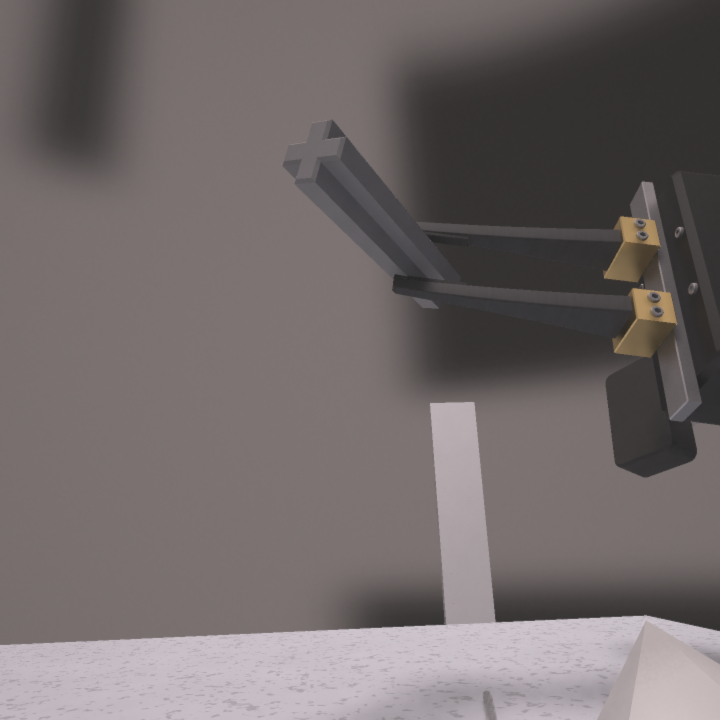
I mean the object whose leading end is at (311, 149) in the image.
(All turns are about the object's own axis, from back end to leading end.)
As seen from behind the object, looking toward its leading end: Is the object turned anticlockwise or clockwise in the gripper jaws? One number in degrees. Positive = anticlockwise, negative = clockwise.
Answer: 15
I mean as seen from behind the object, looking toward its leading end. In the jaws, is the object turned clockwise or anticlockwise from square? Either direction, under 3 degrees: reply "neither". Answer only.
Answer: Anticlockwise
